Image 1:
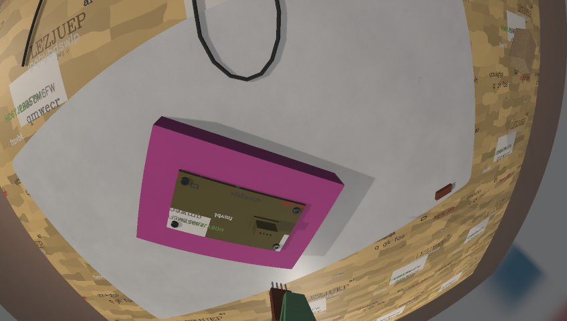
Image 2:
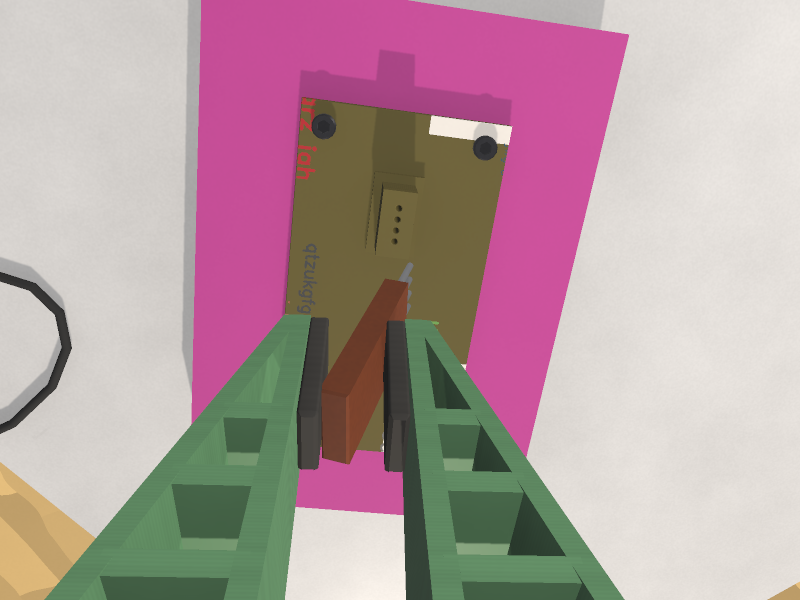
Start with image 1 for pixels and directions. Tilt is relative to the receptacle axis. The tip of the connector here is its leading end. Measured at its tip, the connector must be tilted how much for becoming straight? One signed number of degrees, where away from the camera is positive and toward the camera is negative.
-21°
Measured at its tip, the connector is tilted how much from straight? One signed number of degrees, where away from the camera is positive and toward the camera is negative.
+21°
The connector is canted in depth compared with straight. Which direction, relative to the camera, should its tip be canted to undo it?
Toward the camera
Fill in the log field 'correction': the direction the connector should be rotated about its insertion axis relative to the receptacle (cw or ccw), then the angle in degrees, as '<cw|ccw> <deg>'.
cw 4
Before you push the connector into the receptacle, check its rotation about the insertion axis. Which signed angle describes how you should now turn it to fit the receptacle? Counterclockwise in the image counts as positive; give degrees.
-4°
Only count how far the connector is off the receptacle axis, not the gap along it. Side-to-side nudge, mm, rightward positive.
-0.7 mm
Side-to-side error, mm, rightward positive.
0.7 mm
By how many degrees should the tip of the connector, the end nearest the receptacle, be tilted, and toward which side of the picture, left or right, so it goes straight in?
2° to the left
